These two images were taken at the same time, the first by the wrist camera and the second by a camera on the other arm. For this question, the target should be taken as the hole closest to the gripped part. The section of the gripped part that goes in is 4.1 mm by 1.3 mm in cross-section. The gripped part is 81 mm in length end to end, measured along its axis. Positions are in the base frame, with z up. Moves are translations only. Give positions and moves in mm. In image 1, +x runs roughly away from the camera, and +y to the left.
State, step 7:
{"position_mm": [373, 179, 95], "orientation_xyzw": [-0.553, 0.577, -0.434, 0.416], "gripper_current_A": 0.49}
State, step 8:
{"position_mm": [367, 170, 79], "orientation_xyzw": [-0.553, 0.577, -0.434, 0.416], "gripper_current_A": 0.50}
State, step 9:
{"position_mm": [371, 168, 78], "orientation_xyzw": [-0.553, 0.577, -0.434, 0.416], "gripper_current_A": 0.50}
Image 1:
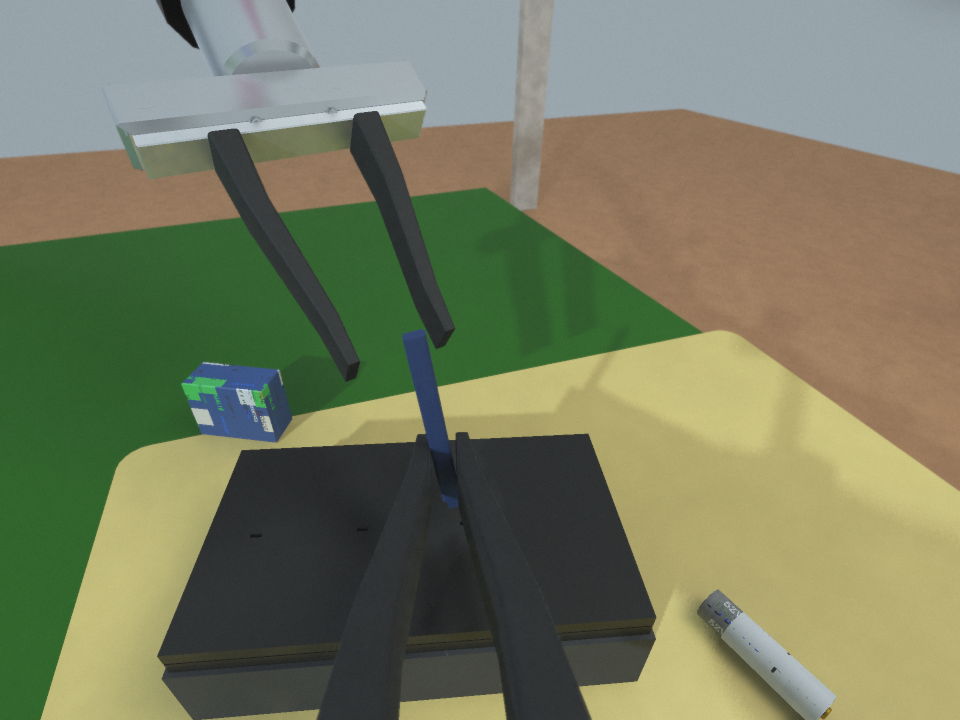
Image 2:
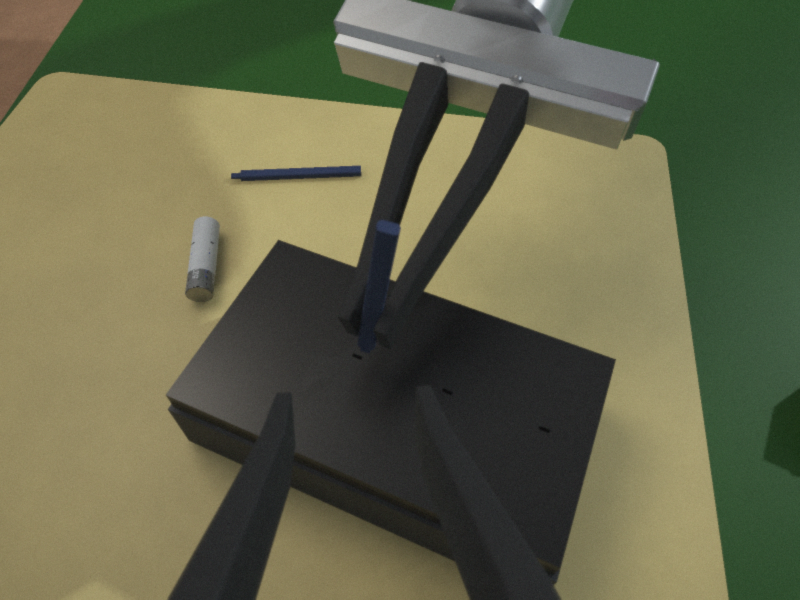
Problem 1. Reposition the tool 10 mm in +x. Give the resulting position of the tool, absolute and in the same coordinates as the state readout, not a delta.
[381, 168, 78]

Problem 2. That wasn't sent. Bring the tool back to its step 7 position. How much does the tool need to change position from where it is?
[2, 11, 17]

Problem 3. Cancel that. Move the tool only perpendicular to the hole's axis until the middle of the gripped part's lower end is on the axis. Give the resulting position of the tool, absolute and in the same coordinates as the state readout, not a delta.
[370, 163, 78]
